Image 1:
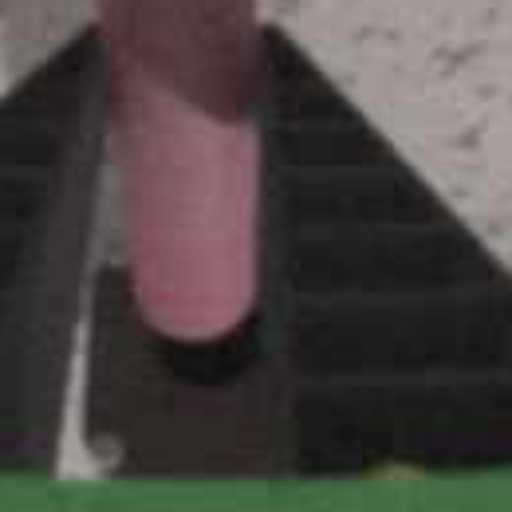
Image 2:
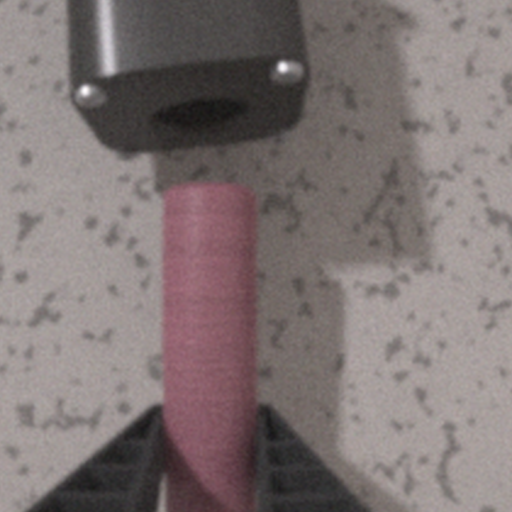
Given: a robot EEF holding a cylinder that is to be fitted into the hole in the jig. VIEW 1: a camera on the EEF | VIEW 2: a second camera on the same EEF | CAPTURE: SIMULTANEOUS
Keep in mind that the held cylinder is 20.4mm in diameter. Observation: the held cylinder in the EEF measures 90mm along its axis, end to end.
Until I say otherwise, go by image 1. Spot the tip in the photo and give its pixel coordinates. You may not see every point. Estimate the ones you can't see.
[194, 291]

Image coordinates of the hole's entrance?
[207, 333]

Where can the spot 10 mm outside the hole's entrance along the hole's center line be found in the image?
[200, 309]

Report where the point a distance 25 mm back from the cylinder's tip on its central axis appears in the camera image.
[189, 208]

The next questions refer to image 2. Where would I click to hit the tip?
[209, 189]

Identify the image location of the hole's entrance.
[201, 117]

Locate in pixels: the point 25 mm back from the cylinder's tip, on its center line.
[209, 304]

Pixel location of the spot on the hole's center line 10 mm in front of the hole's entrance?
[206, 160]

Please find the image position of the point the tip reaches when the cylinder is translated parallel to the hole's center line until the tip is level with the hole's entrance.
[202, 117]

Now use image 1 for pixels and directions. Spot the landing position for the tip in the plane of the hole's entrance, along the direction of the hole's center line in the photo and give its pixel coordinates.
[206, 333]

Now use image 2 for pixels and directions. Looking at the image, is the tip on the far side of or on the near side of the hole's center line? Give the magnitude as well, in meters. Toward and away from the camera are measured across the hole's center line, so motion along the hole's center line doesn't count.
0.0001 m to the near side

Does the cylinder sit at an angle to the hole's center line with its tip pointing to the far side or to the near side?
Near side

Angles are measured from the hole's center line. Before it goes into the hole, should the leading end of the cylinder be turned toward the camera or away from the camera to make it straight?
away

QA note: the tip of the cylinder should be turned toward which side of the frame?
Left

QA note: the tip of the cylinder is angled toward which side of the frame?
Right
